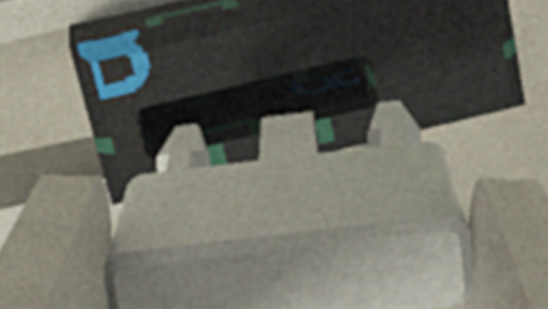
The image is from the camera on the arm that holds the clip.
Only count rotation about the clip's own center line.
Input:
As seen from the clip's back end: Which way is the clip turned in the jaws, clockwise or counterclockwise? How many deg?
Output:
Counterclockwise, 8 degrees
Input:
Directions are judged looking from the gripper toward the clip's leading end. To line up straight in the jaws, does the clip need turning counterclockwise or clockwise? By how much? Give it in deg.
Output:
Clockwise, 8 degrees
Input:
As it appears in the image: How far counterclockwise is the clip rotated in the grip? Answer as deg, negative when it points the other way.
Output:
+8
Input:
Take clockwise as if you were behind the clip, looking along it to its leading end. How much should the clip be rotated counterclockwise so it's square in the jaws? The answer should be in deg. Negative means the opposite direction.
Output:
-8
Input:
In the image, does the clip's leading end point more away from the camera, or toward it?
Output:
Away
